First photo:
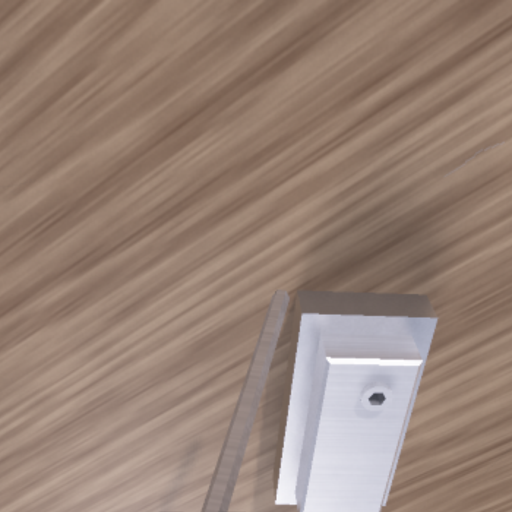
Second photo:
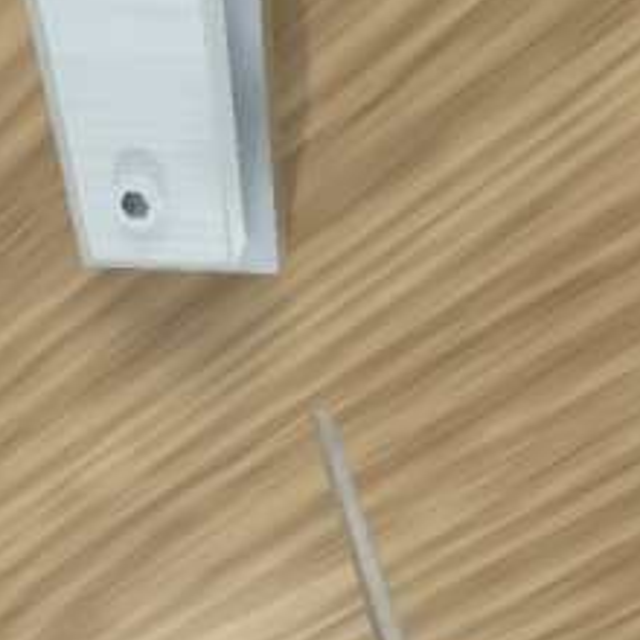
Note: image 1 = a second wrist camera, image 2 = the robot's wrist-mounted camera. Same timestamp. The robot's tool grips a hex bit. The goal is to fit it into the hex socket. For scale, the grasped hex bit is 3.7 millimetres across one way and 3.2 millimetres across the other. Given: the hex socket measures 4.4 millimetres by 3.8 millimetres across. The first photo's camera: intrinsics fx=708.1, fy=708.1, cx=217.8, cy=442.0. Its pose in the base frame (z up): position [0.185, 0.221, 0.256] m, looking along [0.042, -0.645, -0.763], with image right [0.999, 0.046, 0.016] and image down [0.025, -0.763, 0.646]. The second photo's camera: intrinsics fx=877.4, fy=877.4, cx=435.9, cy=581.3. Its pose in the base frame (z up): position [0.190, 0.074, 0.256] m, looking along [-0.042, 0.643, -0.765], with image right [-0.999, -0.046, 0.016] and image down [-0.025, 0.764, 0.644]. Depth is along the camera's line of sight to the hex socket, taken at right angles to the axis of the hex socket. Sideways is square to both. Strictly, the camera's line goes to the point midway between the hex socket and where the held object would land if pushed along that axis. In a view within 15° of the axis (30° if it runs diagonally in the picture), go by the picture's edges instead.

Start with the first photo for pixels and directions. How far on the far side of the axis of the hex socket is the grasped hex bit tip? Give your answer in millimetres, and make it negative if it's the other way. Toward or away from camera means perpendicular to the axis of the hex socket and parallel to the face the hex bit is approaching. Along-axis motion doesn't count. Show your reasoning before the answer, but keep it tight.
The first photo: tip at (281, 296), hex socket at (377, 399)
The second photo: tip at (321, 417), hex socket at (134, 205)
Let g be the gap along the axis, d the offset away from the first photo's camera, and s the offset to the right in the first photo
s ≈ -15.0 mm
In the first photo it looks -26.3 mm out along the axis: 0.63 g + 0.78 d + 0.05 s = -26.3
In the second photo it looks 6.4 mm out along the axis: 0.4 g - 0.41 d + 0.82 s = 6.4
Solving: g = 7.2 mm, d = -38.6 mm
Answer: -38.6
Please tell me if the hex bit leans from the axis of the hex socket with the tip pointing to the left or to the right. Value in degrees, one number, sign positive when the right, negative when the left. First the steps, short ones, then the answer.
Tip at (281, 296)
50 mm back along its center line: (232, 451)
If it were straight, that would be at (308, 455)
The difference has a component of 71.6 px to the left
At about 6.42 px/mm, that's 71.6 / 6.42 = 11.2 mm
Its back end leans asin(11.2 / 50) = 13° that way, so its tip points to the right
Answer: 13
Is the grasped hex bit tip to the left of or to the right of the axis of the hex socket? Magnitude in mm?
15.0 mm left
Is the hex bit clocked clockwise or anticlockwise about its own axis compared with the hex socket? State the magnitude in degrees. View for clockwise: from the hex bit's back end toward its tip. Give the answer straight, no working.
2° anticlockwise
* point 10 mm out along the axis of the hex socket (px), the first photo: (385, 424)
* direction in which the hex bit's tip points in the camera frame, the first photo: [0.22, -0.64, 0.74]
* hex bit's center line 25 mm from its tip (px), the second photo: (346, 498)
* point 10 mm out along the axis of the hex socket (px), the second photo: (117, 227)
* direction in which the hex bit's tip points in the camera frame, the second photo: [-0.25, -0.62, 0.74]
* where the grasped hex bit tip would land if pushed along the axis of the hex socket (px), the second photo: (324, 396)
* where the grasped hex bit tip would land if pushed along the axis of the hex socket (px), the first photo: (278, 279)
